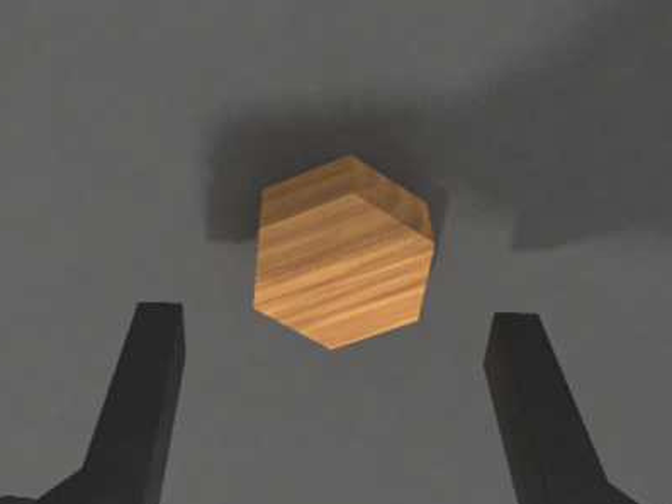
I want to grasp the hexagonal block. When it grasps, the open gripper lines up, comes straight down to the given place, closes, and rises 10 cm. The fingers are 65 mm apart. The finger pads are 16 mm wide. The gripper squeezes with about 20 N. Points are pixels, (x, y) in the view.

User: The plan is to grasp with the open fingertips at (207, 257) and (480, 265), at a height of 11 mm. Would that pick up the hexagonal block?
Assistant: Yes.
